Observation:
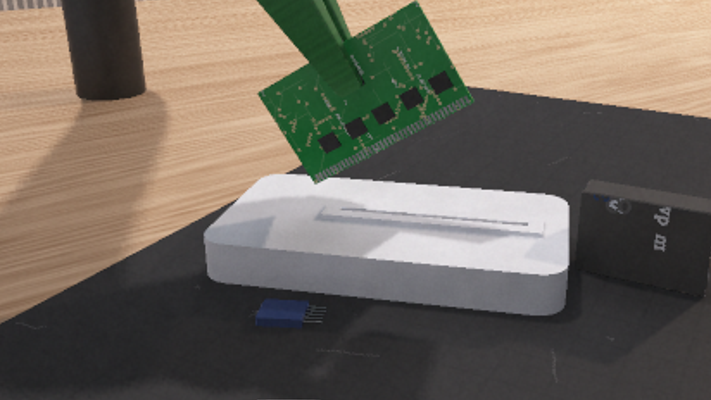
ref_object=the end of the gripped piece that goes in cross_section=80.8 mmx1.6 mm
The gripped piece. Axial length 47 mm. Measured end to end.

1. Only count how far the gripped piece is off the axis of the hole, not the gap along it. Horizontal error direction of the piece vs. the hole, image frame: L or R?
L
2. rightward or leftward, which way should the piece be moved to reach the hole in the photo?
rightward
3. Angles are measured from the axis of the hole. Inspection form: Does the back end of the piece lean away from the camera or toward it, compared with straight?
The back end leans 6° away from the camera.
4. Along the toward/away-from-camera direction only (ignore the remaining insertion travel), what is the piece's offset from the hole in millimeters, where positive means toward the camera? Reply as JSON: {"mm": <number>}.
{"mm": -8.0}
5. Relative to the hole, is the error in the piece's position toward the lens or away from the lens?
Away from the lens
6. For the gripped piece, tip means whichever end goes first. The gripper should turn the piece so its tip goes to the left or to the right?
So the tip goes to the left.
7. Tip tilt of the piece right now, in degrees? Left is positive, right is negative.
-31°
